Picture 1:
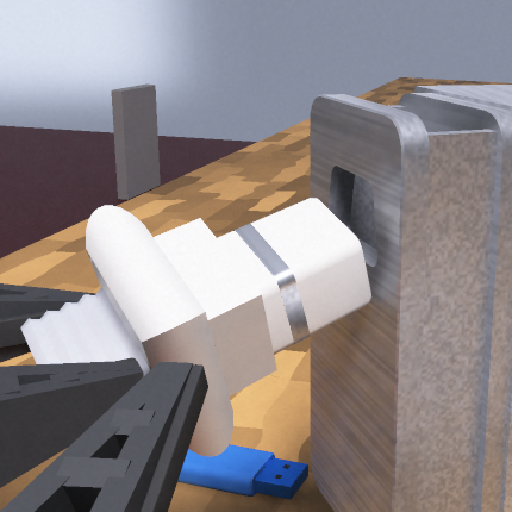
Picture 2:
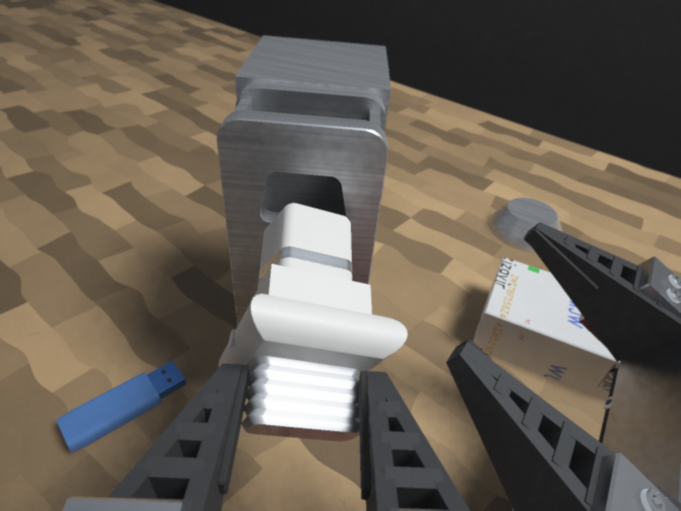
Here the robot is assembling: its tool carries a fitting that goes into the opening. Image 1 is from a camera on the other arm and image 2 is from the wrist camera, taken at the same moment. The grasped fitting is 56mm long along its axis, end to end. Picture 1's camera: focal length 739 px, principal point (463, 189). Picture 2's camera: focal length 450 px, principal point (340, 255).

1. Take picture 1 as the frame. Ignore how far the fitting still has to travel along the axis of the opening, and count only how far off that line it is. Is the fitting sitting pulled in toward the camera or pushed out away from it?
Pulled in toward the camera, 0.7 mm.
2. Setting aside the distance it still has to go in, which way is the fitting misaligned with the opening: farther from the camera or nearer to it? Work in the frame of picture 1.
Nearer
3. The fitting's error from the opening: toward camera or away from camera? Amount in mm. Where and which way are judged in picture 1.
Toward camera, 0.7 mm.
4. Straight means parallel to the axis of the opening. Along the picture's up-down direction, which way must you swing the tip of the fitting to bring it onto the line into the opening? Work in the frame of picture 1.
Downward
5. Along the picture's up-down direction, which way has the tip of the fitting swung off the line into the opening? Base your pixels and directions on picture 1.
Upward
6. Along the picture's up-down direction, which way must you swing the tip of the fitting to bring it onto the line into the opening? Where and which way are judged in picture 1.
Downward
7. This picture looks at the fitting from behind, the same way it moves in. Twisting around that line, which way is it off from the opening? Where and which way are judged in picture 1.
Clockwise.
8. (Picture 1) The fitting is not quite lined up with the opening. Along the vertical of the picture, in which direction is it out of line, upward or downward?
Downward
